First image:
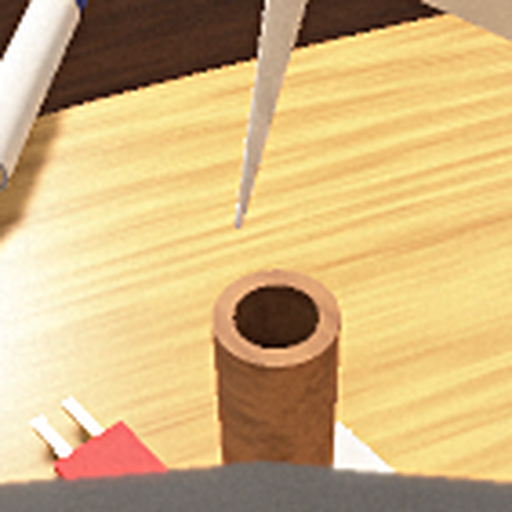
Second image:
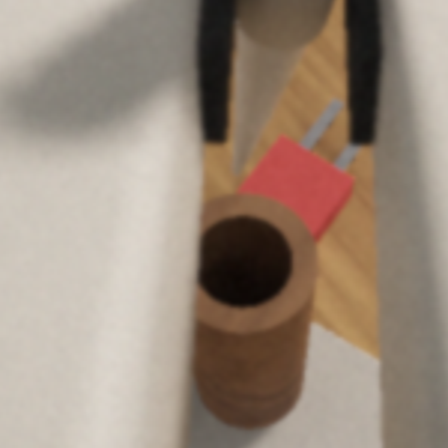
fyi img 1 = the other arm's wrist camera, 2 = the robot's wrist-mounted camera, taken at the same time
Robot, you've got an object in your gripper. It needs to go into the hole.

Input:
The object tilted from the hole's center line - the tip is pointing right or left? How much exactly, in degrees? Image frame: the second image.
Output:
Left, 4°
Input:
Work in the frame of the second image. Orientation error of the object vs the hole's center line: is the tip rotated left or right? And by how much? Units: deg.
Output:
Left, 4°
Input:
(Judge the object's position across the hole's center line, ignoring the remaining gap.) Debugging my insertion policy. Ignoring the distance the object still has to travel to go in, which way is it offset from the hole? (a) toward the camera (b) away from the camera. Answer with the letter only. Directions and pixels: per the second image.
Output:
b
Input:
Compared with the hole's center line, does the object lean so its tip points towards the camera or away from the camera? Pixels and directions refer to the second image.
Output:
Away
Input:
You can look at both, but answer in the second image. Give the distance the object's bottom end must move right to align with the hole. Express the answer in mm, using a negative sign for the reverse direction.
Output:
0.0
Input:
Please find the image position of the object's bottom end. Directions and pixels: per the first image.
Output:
(238, 225)
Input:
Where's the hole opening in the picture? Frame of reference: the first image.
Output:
(276, 316)
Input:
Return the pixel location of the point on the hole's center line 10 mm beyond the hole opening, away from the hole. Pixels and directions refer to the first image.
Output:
(275, 269)
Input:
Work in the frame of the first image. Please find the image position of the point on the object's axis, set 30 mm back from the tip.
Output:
(275, 48)
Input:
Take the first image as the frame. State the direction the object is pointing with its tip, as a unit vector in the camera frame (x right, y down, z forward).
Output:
[-0.16, 0.65, 0.74]
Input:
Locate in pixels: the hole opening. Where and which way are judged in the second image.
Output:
(242, 261)
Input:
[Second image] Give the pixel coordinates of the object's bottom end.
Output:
(237, 170)
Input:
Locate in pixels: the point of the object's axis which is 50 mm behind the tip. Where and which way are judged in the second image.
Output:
(278, 16)
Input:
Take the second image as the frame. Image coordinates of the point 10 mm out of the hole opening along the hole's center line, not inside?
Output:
(241, 235)
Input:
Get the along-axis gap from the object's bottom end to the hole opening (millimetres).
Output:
17.8 mm
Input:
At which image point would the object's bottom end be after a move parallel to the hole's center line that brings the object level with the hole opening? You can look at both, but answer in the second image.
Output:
(240, 223)
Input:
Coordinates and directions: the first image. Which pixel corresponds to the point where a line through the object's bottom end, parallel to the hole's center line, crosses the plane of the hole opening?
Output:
(241, 311)
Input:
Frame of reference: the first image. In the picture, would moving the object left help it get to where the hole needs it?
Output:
No
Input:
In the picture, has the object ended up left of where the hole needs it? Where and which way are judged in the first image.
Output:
Yes
